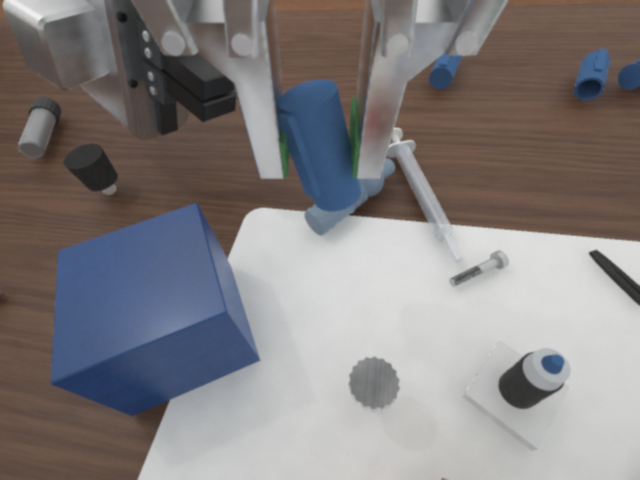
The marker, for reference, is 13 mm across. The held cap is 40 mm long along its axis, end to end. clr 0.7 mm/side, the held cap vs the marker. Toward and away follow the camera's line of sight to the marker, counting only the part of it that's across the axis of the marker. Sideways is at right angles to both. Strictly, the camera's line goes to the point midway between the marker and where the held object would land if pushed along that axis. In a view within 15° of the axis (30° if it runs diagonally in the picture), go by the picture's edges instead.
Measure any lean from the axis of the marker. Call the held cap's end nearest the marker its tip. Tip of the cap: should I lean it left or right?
Left.

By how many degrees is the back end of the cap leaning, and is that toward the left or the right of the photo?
11°, toward the left.

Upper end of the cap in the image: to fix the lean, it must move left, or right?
right

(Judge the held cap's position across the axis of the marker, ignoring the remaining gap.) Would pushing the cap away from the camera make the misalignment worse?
Yes

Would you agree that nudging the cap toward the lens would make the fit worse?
No

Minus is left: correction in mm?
87 mm
